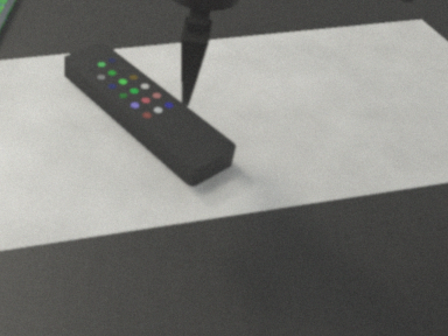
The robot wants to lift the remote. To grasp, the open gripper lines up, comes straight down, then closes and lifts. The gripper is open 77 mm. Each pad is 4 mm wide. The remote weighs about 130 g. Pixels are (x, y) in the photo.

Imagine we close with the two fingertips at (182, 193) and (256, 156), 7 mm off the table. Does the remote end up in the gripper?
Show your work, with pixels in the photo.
Way in: clear.
Between the pads: nothing. They close 3 mm to the side of it.
Answer: No
